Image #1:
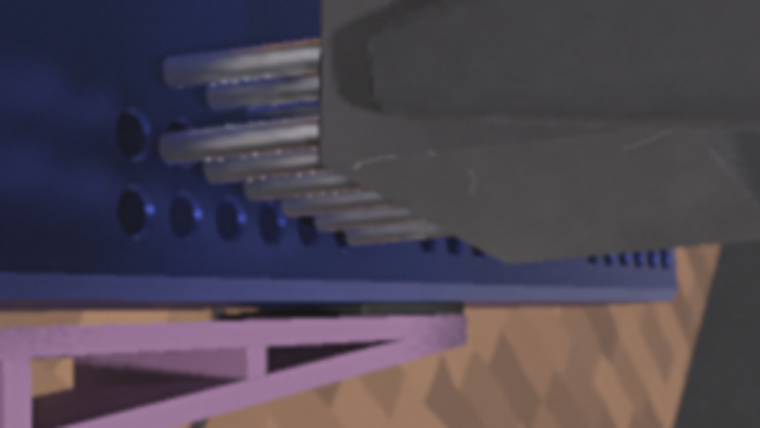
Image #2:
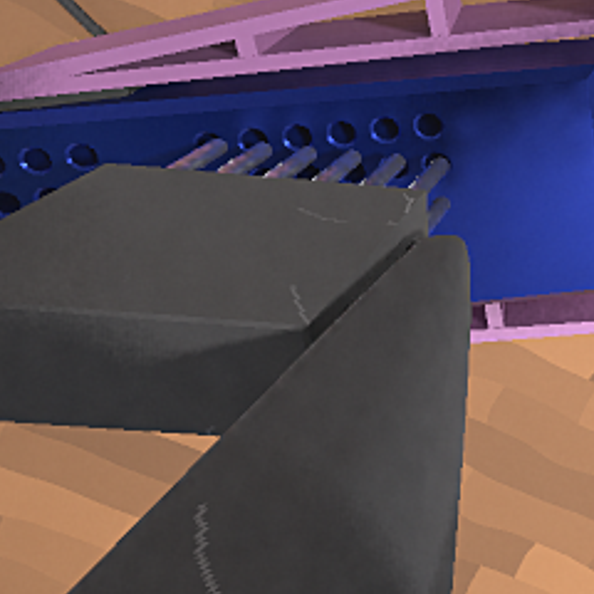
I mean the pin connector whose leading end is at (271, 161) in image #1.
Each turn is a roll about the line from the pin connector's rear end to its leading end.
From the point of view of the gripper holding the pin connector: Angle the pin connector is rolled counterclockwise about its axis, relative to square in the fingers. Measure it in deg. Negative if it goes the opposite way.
-9
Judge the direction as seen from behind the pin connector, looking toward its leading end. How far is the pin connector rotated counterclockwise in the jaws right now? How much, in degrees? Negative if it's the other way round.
-9
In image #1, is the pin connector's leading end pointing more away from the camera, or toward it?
Away
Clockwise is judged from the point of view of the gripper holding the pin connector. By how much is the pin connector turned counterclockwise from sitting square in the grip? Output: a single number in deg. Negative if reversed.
-9
